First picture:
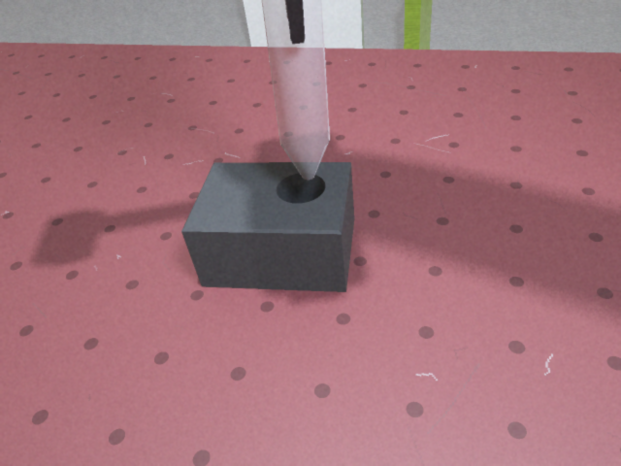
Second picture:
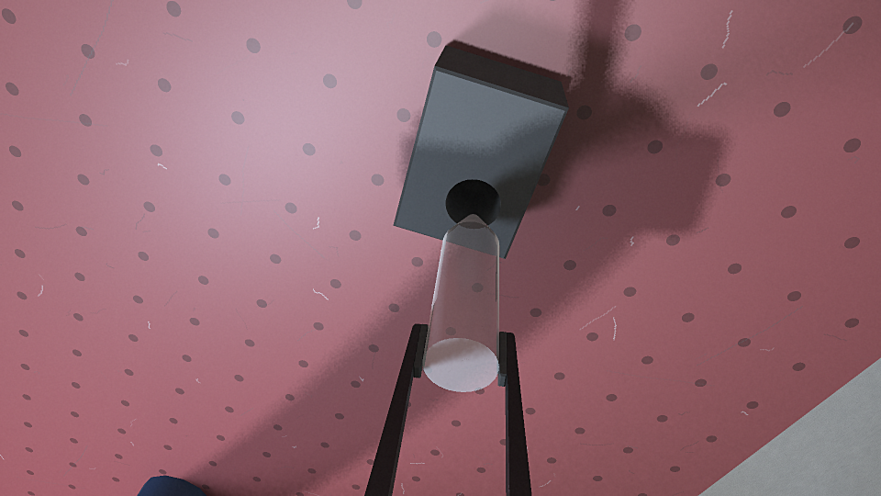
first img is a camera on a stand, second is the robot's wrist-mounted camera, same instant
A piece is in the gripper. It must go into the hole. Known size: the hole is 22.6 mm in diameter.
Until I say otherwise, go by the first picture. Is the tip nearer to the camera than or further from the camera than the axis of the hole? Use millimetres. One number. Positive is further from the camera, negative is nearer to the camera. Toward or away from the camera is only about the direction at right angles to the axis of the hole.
1

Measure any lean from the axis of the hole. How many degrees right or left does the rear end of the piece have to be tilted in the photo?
2° left.

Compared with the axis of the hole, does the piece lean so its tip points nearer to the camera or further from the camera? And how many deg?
nearer, 1°

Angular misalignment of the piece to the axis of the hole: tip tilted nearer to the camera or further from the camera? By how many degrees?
nearer, 1°
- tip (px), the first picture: (308, 176)
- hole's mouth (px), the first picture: (300, 187)
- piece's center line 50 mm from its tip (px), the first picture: (298, 69)
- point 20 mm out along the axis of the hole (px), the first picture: (295, 150)
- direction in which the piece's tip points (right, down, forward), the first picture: [0.08, 0.75, 0.65]
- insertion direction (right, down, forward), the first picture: [0.10, 0.74, 0.67]
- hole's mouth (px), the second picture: (473, 204)
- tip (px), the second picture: (473, 219)
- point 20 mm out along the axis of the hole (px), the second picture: (469, 229)
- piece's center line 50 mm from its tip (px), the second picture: (466, 299)
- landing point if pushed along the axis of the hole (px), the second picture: (473, 213)
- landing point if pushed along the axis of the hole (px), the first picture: (309, 185)

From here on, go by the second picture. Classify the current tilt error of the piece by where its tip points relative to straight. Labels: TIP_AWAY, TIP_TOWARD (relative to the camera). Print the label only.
TIP_TOWARD
